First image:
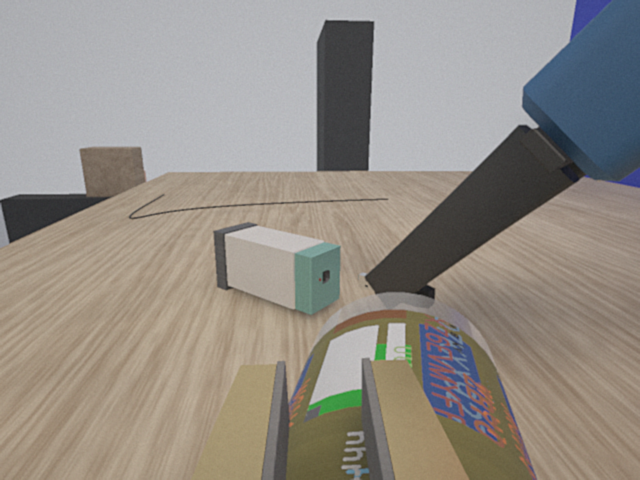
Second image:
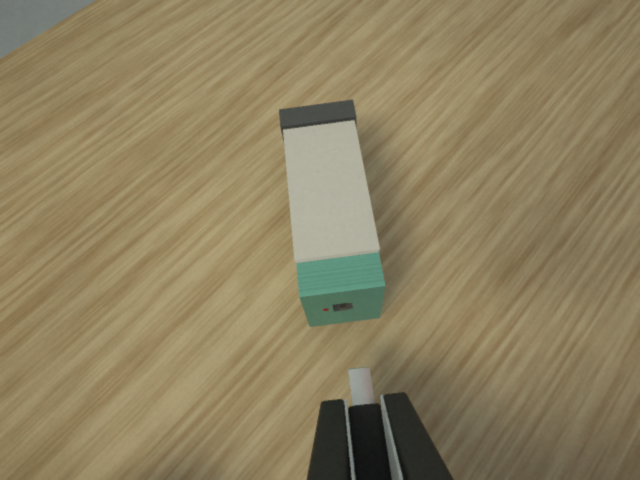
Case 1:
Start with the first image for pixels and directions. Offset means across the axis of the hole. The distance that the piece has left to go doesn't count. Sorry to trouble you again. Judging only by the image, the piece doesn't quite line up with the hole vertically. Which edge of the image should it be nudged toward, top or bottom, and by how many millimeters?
Bottom, 4 mm
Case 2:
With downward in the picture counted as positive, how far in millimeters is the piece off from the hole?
-4 mm
